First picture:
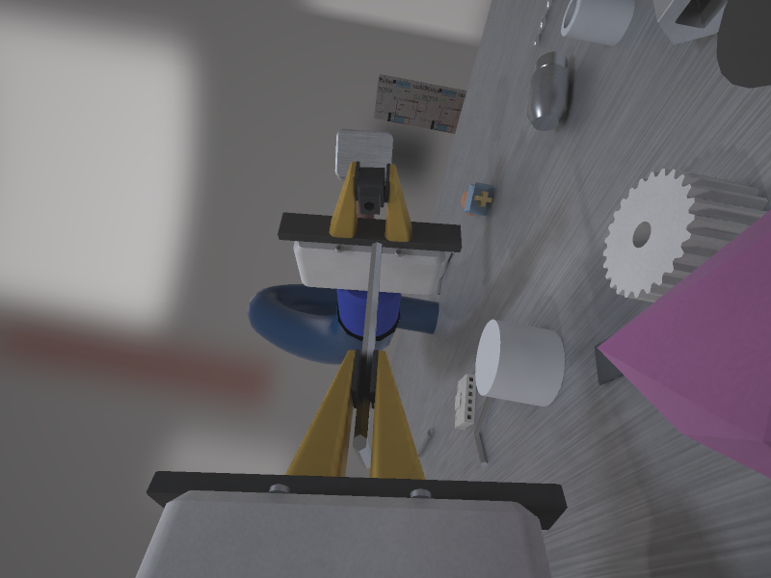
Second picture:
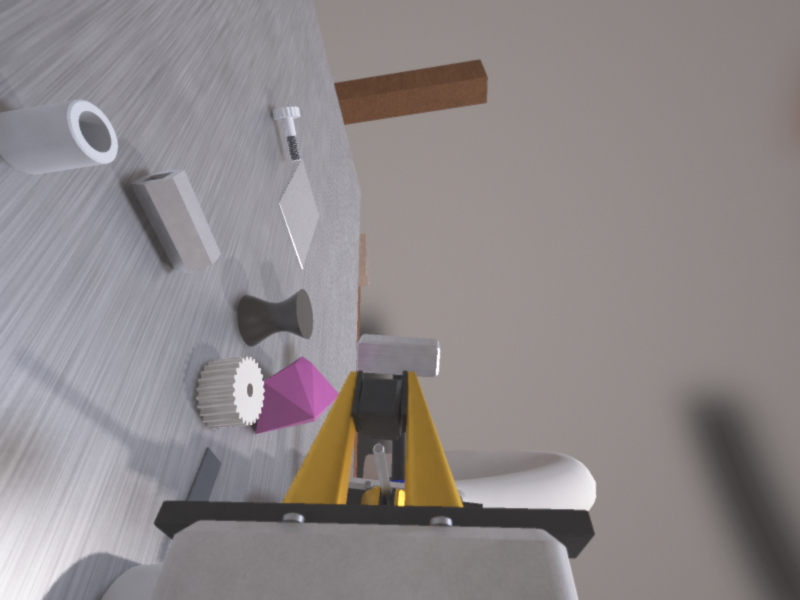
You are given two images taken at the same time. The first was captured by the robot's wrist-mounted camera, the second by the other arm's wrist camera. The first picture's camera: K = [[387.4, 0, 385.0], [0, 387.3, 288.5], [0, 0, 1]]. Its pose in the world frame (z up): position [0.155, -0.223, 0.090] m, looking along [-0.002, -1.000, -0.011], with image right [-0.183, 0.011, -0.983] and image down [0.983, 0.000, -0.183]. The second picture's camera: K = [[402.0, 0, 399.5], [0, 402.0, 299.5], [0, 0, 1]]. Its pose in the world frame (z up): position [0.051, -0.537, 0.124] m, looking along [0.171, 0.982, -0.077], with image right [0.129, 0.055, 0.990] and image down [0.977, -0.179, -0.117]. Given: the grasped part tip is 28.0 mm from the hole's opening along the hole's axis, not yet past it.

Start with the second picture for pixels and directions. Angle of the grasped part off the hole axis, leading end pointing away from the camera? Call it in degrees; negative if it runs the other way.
+6.3
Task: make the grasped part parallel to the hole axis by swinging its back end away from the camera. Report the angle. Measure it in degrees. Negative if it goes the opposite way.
+6.3
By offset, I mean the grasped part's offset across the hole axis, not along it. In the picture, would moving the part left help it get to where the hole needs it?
No
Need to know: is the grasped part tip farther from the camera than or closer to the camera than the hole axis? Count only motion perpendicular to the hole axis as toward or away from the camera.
farther
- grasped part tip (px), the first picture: [377, 245]
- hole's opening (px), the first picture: [369, 206]
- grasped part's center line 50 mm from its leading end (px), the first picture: [368, 355]
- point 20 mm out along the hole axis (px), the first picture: [365, 234]
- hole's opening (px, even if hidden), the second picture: [386, 426]
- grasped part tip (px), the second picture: [378, 448]
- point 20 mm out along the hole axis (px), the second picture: [390, 445]
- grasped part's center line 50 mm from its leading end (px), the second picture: [386, 494]
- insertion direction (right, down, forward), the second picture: [-0.06, -0.63, -0.78]
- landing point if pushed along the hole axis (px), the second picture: [371, 421]
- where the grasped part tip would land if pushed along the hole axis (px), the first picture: [381, 204]
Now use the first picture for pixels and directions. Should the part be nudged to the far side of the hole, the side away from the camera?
Yes
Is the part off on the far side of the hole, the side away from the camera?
No
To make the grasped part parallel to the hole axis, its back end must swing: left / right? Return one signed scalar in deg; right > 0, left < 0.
-0.7
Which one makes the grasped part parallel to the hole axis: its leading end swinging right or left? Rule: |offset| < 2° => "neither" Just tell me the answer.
neither
